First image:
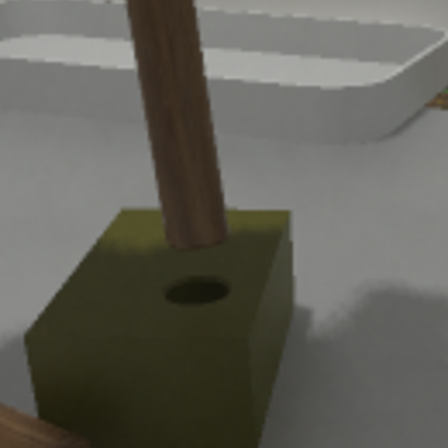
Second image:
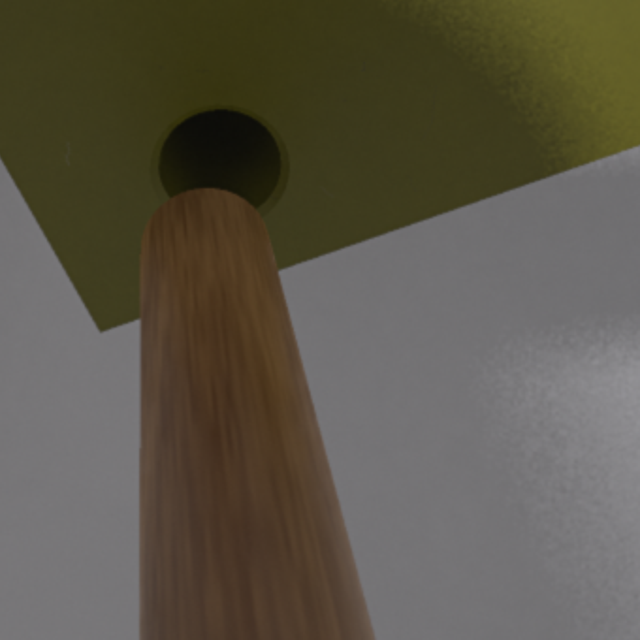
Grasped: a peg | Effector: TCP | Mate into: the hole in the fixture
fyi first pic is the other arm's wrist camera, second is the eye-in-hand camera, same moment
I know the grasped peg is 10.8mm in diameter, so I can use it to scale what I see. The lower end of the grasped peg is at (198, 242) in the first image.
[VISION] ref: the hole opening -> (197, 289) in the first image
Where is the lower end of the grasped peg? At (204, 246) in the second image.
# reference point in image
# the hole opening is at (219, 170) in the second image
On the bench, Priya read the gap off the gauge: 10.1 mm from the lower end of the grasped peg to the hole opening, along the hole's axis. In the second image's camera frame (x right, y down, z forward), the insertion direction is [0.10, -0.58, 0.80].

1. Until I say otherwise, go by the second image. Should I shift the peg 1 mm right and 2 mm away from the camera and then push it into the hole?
No. That move goes the wrong way. Tilt the peg's tail end 4° left and 8° away from the camera, pivoting on its tip. Shift the peg 1 mm right and 2 mm toward the camera. Then guide it straight in.
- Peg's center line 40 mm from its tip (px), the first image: (161, 5)
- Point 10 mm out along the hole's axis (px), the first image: (192, 238)
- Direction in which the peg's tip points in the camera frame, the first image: [0.07, 0.95, 0.31]
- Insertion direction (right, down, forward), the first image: [-0.02, 0.91, 0.42]
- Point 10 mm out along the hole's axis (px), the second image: (217, 224)
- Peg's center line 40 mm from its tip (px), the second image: (241, 540)
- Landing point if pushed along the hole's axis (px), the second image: (207, 190)
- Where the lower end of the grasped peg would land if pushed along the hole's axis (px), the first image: (203, 294)

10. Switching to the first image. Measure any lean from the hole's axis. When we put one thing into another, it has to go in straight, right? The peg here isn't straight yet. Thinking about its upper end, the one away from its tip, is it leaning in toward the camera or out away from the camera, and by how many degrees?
Out away from the camera, 8 degrees.

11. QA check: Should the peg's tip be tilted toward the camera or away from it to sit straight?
The tip should be tilted 8° away from the camera.

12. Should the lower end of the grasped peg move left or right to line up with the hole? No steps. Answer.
Left

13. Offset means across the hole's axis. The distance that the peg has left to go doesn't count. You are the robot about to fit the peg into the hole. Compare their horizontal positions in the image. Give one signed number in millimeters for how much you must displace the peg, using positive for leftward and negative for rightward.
+1 mm

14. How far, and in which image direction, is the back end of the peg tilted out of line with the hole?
3° to the left

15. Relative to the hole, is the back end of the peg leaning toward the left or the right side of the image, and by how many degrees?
Toward the left side, 3 degrees
